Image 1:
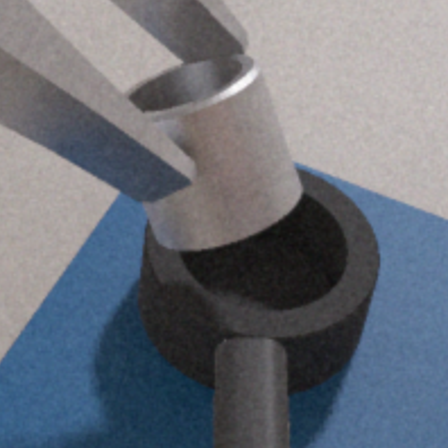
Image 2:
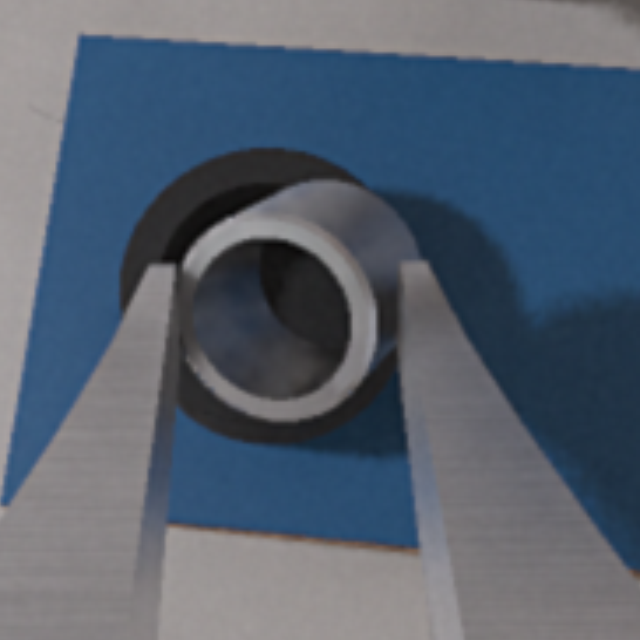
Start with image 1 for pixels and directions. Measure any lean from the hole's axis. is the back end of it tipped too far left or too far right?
left
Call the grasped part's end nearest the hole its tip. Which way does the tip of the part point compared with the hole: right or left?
Right
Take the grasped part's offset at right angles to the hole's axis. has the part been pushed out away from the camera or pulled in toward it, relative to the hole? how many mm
pulled in toward the camera, 9.1 mm
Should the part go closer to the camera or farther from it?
Farther
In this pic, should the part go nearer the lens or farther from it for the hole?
Farther
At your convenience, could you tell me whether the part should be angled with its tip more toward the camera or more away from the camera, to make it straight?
Away
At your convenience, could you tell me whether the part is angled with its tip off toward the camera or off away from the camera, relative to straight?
Toward
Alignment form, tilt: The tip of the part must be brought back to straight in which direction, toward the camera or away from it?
The tip must be brought back 20.8° away from the camera.
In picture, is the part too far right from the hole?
No
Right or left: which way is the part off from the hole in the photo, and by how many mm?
Left, 6.0 mm
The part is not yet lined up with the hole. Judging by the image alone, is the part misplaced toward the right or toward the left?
Toward the left
